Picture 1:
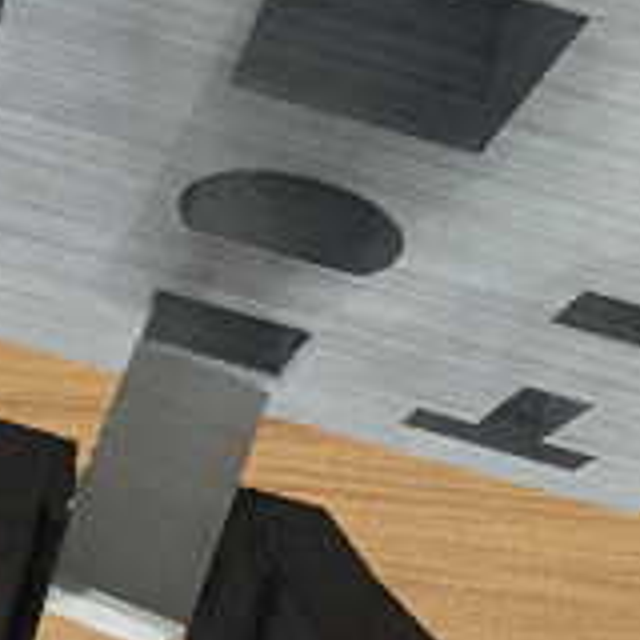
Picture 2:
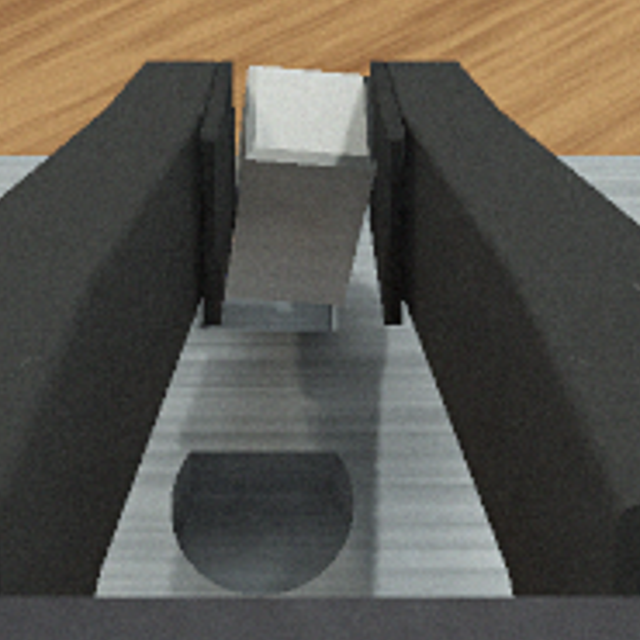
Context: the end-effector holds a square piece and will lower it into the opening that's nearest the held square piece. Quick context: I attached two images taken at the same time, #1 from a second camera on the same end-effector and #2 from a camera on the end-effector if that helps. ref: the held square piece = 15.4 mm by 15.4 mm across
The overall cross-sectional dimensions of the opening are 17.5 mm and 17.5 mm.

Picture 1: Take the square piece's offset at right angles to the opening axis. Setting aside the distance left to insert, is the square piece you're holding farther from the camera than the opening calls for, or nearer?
Nearer

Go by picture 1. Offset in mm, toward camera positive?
3.0 mm

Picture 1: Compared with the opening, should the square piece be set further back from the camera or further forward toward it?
Further back

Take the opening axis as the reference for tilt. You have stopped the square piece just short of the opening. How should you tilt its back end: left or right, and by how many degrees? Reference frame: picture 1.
Right, 7°

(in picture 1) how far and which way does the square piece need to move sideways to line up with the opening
2.0 mm right

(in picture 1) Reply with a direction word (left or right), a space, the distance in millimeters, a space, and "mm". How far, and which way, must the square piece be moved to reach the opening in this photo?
right 2.0 mm

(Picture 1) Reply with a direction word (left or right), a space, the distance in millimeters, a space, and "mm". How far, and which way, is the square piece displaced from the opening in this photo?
left 2.0 mm
